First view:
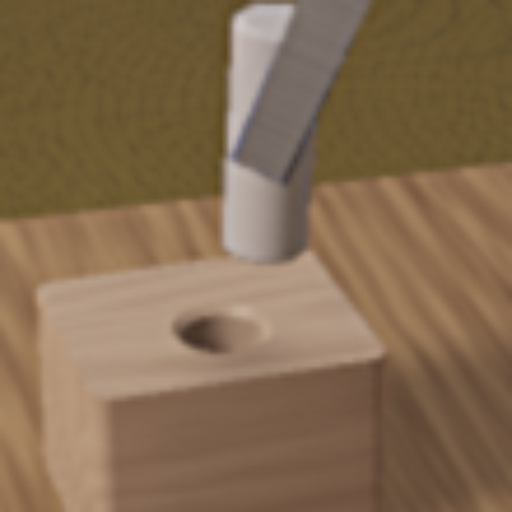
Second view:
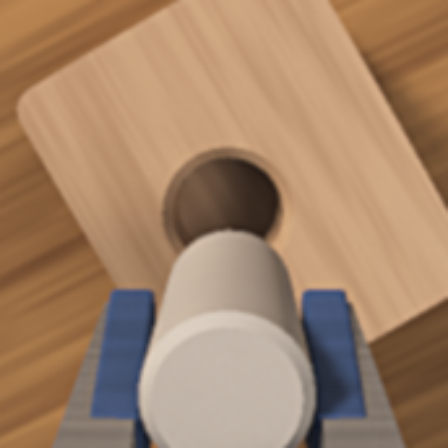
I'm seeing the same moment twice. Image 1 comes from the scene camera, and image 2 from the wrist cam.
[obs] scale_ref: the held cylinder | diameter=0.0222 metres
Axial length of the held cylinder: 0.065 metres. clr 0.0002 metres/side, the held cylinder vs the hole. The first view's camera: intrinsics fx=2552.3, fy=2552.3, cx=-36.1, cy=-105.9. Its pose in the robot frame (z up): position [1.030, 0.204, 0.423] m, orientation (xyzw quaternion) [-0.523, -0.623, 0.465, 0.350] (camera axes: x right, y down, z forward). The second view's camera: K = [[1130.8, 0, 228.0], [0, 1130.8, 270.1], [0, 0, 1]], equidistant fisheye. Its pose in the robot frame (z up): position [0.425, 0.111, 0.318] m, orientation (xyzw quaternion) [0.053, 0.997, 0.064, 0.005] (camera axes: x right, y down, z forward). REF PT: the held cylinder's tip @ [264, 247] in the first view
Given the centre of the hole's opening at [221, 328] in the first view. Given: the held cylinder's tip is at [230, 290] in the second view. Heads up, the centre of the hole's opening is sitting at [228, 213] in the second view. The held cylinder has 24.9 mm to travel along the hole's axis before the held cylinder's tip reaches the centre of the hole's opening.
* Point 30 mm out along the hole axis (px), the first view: [219, 226]
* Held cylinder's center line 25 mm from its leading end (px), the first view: [270, 161]
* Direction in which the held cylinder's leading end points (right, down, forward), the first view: [-0.01, 0.94, 0.35]
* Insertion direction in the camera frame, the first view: [0.05, 0.95, 0.32]
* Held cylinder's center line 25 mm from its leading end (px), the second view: [229, 323]
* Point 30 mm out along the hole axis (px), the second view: [227, 226]
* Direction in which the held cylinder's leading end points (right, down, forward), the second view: [0.01, -0.19, 0.98]
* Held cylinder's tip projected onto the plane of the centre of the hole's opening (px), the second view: [230, 272]
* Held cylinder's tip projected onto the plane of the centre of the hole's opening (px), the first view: [266, 332]
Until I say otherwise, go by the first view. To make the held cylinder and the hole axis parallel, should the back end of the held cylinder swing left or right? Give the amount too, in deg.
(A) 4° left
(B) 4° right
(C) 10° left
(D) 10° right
A
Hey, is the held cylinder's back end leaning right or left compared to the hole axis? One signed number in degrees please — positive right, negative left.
4
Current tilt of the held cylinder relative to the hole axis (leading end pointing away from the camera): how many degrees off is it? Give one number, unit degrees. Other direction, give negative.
1
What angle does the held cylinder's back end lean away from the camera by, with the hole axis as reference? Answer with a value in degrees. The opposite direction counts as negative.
-1
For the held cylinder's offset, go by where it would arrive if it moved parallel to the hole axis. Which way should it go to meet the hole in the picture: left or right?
Left
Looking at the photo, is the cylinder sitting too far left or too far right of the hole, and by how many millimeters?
Too far right, 11.8 mm
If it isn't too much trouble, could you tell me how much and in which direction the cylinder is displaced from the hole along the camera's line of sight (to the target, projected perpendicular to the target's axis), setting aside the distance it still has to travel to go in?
2.1 mm toward the camera
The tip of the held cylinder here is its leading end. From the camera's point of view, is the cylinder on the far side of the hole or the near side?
The near side
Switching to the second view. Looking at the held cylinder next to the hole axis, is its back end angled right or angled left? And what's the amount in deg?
0°
